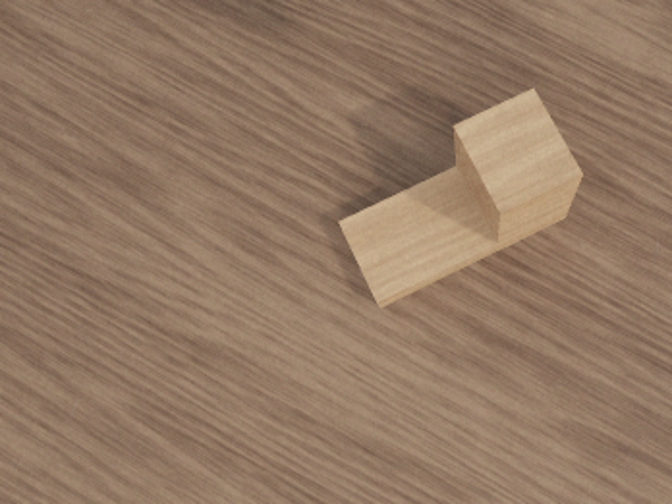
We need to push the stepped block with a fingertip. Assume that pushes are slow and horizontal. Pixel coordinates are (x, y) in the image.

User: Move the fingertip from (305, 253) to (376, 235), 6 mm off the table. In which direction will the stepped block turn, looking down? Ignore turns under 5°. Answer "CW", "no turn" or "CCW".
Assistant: no turn
